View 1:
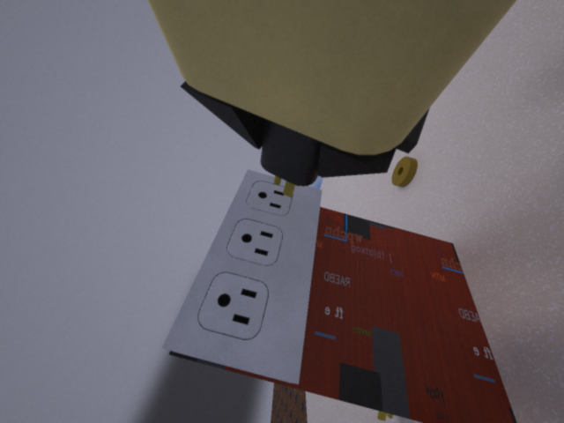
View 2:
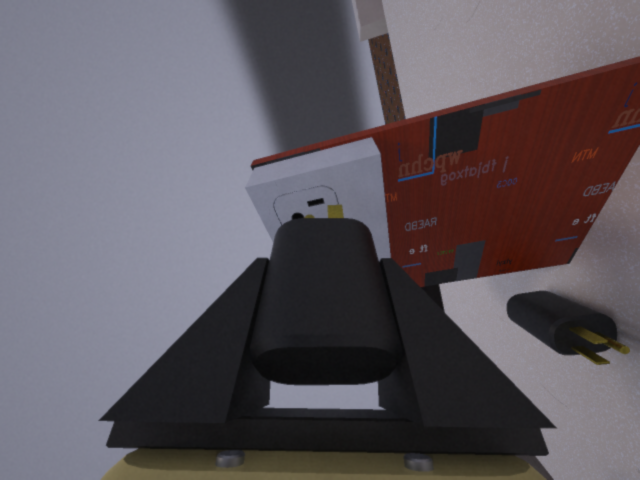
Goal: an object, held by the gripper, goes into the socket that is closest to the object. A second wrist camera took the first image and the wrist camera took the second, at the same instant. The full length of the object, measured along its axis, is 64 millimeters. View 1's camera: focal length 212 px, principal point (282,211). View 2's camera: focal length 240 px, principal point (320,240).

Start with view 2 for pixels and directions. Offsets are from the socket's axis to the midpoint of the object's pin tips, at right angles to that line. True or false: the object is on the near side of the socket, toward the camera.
True
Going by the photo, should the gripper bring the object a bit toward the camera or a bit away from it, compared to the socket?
A bit away from the camera, 6 mm.
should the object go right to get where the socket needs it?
no
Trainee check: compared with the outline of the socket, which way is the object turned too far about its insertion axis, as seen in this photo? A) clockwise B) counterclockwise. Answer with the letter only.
A
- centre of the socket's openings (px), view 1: (270,197)
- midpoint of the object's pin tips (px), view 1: (284,186)
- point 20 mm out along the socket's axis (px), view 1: (274,177)
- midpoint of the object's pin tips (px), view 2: (322,218)
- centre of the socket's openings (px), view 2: (309,215)
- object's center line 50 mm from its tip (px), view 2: (324,317)
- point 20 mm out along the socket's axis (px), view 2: (307,241)
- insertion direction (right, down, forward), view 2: [0.00, -0.65, 0.76]
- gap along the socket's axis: 1.0 cm
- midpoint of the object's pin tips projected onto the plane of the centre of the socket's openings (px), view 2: (322,205)
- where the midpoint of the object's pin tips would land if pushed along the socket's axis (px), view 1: (281,196)
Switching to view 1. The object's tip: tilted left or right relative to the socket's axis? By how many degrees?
0°
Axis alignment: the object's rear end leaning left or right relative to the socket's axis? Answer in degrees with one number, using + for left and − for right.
0
